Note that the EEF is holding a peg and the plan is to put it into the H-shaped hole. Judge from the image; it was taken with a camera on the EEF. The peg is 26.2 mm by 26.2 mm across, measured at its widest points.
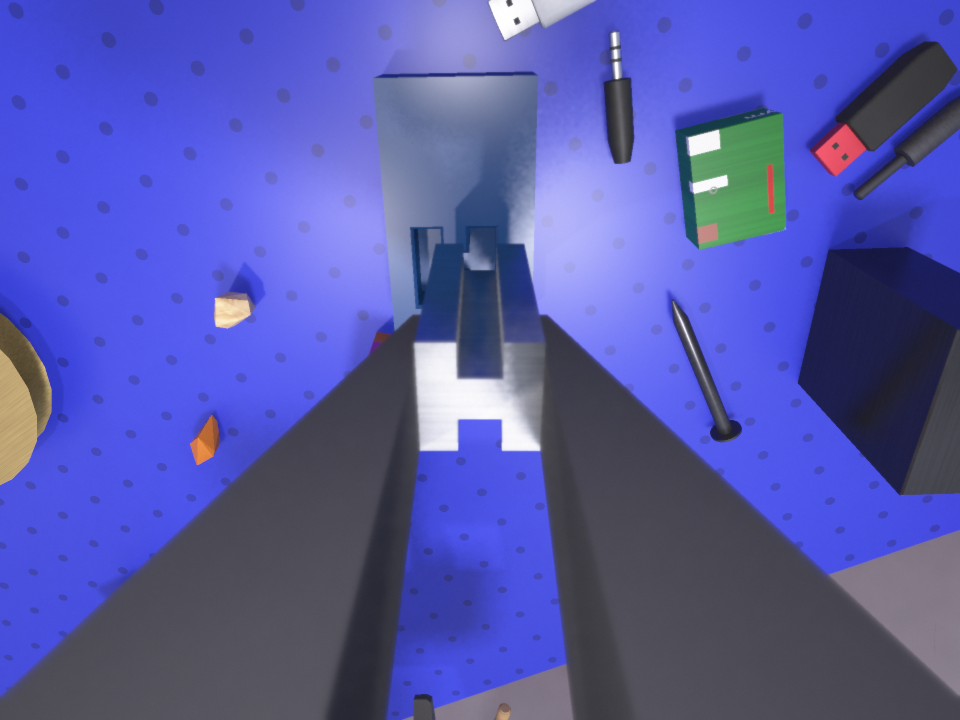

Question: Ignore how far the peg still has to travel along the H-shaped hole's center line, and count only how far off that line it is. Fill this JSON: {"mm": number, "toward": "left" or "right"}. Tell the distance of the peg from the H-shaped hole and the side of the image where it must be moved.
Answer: {"mm": 8, "toward": "left"}
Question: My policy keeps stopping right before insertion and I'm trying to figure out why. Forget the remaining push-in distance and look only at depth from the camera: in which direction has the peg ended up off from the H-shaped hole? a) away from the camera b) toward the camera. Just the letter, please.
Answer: b
